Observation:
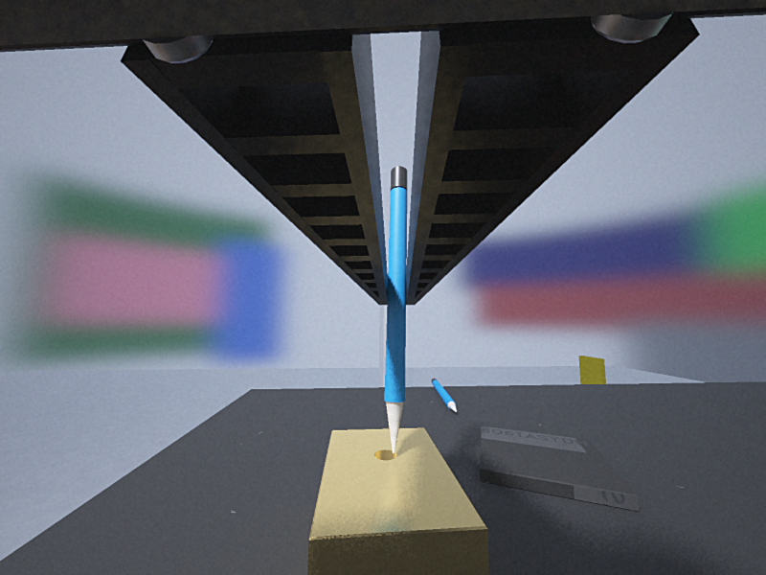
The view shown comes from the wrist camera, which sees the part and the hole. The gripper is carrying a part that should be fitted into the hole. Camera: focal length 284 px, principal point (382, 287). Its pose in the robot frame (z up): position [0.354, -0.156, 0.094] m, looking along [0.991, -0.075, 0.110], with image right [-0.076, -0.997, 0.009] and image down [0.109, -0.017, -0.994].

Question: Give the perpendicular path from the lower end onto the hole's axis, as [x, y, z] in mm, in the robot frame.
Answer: [3.2, 3.1, 0.0]
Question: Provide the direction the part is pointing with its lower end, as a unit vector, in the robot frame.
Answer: [-0.14, 0.03, -0.99]
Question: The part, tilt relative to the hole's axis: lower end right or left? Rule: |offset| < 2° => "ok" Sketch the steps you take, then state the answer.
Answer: Lower end at (393, 452)
50 mm back along its center line: (396, 331)
If it were straight, that would be at (394, 330)
The difference has a component of 2.1 px right
At about 2.24 px/mm, that's 2.1 / 2.24 = 0.9 mm
Its rear end leans asin(0.9 / 50) = 1° that way, so its lower end points left
So: ok
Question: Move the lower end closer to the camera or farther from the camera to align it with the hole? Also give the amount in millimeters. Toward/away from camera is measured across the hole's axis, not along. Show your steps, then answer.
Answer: Lower end at (393, 452), hole at (385, 454)
Gap along the axis ≈ 2.3 mm
Pushed straight in, it lands at (393, 458)
Its miss has a component of 3.3 px closer to the camera
Scale that way ≈ 1.15 px/mm
Offset = 3.3 / 1.15 = 2.9 mm
So: 2.9 mm farther
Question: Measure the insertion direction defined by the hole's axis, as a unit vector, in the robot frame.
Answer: [0.00, 0.00, -1.00]
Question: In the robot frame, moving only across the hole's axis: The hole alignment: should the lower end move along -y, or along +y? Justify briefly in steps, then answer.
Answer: Move right ≈ -3.5 mm, along [-0.10, -0.99, 0.00]
Move farther from the camera ≈ 2.9 mm, along [0.99, -0.10, 0.00]
y: -3.5 × -0.99 + 2.9 × -0.1 = 3.2 mm
So: +y
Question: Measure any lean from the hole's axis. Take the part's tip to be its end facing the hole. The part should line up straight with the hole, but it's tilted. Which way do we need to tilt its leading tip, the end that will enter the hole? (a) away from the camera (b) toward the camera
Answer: a
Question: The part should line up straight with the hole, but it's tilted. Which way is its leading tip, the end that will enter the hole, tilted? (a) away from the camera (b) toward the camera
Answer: b
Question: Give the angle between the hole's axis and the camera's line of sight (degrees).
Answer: 66
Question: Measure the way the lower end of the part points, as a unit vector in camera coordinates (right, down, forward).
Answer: [-0.03, 0.97, -0.25]
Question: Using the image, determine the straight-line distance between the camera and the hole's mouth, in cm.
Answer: 14.0 cm
